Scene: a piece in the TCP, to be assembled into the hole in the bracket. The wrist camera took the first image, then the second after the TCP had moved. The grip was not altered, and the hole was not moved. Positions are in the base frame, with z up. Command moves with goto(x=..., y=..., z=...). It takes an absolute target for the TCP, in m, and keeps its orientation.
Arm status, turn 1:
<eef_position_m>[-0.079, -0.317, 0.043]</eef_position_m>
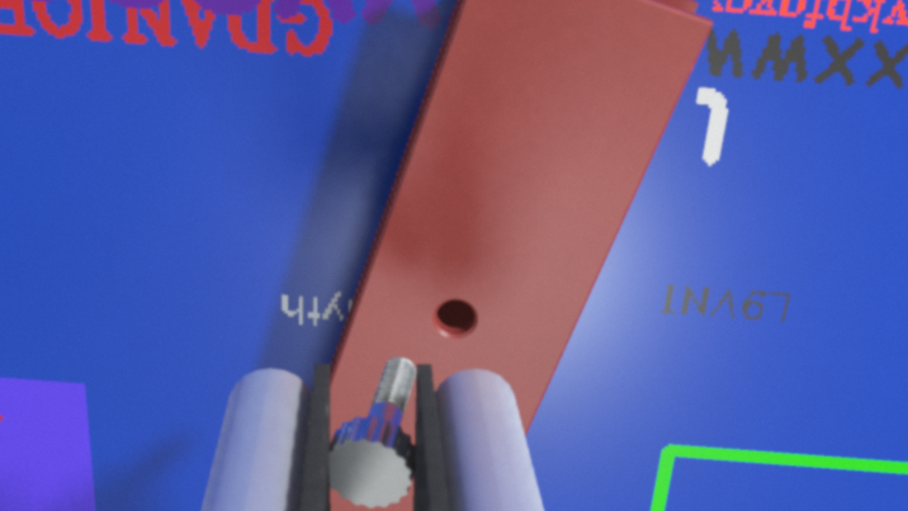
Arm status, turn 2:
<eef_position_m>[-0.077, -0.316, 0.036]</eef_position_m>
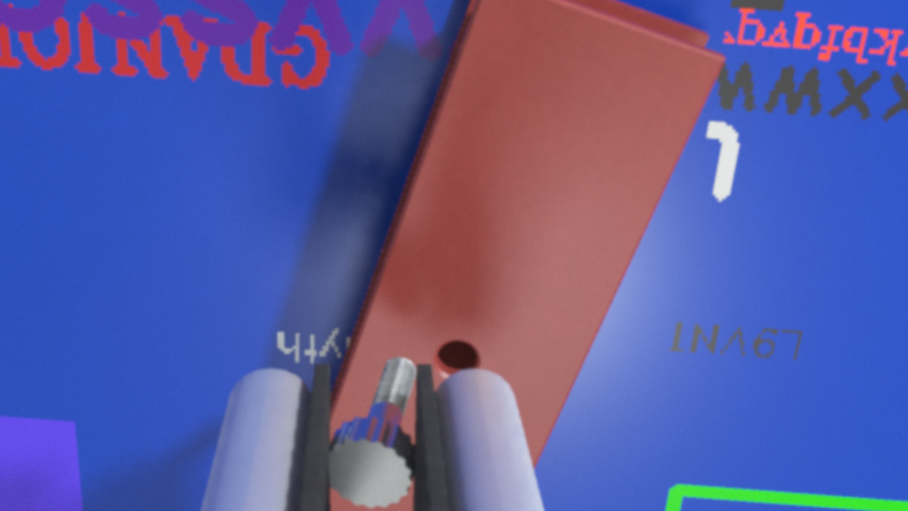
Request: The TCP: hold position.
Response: goto(x=-0.077, y=-0.316, z=0.036)
